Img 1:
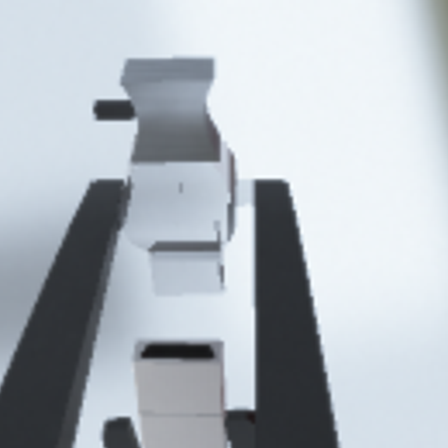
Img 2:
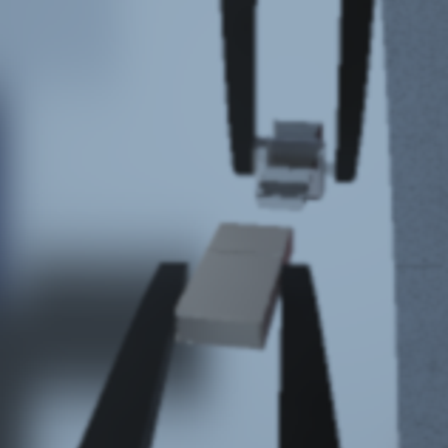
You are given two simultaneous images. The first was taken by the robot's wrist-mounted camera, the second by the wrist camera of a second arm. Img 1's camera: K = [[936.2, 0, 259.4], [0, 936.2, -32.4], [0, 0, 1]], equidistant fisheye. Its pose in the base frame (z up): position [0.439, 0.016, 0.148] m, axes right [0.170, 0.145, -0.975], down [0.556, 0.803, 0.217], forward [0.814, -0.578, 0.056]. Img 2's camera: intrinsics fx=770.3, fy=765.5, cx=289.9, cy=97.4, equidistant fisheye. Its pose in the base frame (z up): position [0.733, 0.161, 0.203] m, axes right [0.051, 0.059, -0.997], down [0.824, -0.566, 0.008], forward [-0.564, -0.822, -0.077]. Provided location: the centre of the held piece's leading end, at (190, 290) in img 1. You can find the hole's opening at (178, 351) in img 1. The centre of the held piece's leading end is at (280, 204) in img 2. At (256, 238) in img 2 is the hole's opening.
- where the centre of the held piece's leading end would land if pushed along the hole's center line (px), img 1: (194, 356)
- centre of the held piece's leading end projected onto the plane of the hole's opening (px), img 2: (269, 233)
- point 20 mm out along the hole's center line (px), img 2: (268, 207)

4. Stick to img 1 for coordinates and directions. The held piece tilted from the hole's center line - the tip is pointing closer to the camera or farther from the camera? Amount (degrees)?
farther, 3 deg
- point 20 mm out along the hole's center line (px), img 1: (173, 281)

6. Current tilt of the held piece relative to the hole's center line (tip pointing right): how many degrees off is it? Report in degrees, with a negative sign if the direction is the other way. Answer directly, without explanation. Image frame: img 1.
2

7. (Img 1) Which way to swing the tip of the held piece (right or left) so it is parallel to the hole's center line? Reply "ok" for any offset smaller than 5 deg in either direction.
ok
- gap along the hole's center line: 19 mm
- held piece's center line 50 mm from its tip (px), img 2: (297, 138)
